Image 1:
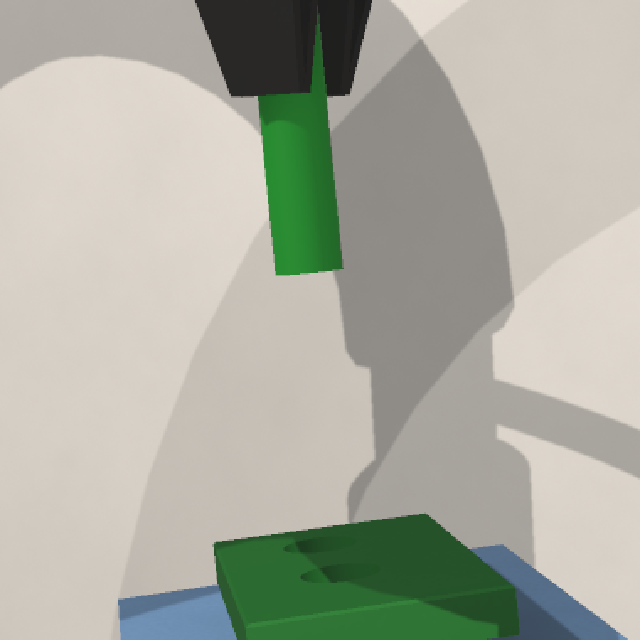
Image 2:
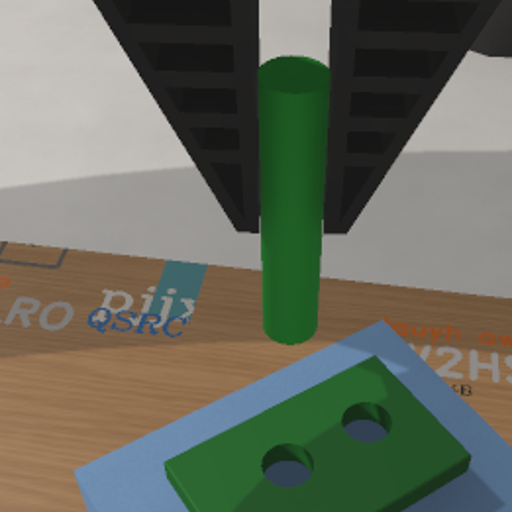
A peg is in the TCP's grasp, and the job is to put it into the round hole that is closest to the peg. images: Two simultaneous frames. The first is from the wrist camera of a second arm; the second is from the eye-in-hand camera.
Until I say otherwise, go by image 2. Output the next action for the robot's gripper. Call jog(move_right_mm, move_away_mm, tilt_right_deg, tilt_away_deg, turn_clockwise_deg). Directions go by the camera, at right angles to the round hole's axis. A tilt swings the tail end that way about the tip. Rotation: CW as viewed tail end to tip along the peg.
jog(-0.1, -0.4, 0, 0, 0)
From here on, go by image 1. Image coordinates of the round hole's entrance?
(340, 572)
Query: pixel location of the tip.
(309, 272)
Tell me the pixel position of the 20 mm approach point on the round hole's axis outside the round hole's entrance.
(326, 430)
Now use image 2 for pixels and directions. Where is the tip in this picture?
(290, 324)
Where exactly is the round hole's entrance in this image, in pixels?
(287, 464)
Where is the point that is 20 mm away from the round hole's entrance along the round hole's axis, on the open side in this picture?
(288, 406)
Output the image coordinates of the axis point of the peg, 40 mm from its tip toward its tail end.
(293, 113)
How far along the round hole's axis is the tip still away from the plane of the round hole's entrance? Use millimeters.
42.1 mm
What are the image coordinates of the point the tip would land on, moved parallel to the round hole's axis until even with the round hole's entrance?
(288, 463)
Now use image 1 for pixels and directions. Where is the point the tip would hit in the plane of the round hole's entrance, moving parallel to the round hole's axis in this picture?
(338, 572)
